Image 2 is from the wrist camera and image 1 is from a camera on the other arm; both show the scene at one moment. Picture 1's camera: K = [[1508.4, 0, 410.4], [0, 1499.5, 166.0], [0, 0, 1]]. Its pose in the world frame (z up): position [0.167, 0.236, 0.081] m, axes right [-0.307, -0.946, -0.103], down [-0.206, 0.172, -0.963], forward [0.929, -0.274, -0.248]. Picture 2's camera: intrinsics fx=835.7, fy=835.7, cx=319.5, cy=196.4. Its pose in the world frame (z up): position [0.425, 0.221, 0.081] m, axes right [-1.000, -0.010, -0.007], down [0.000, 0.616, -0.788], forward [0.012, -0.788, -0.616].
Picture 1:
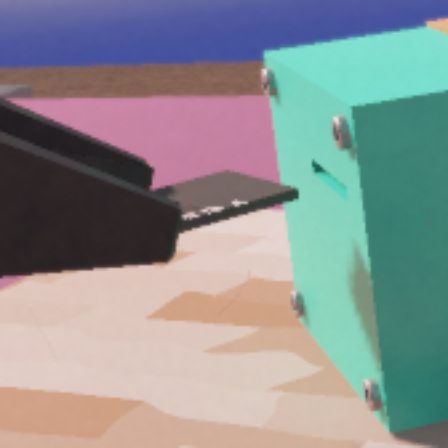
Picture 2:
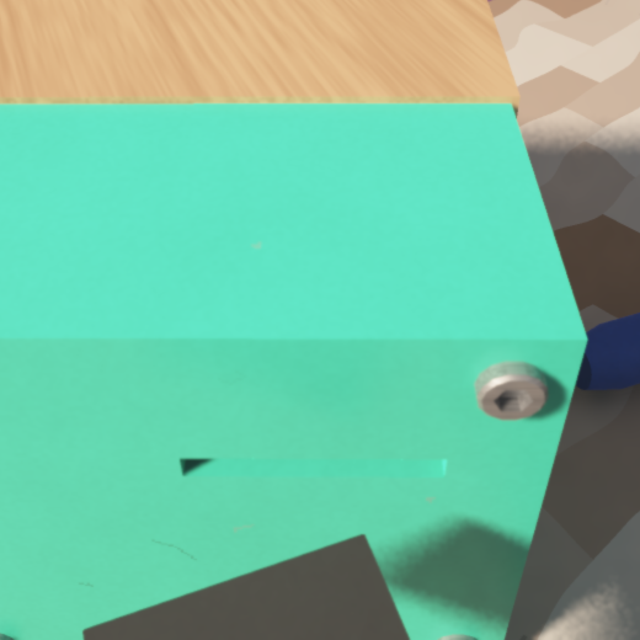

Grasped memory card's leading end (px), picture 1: x=262, y=183
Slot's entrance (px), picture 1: x=329, y=179
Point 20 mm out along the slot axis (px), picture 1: x=221, y=199
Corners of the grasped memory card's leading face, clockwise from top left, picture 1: x=228, y=169, x=298, y=187, x=299, y=199, x=229, y=180
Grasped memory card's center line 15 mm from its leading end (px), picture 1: x=192, y=203
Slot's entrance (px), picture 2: x=313, y=468
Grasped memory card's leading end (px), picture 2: x=230, y=584
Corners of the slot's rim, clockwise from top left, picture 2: x=179, y=458, x=446, y=459, x=444, y=477, x=182, y=476
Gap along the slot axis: 11 mm
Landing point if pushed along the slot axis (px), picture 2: x=241, y=469
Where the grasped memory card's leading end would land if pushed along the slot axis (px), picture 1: x=320, y=173
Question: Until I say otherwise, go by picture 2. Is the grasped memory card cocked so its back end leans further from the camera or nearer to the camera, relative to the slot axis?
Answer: Nearer
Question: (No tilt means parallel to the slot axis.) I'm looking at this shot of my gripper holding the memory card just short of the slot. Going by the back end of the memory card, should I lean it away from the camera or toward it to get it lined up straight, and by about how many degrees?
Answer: Away from the camera, 2°
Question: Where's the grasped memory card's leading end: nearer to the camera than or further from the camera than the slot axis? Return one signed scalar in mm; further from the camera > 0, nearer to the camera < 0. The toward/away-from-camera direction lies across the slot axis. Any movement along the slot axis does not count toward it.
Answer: 1
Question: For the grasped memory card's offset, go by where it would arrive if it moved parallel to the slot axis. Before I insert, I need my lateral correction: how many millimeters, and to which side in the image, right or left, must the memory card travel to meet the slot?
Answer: 7 mm, right
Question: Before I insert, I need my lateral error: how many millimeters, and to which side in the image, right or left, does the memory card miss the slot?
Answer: 7 mm, left
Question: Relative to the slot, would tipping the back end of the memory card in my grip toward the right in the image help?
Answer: No
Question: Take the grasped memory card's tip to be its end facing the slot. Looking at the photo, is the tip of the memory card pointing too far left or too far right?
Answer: It's pointing too far left.
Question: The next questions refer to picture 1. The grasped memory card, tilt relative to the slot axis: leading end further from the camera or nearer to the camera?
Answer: Further
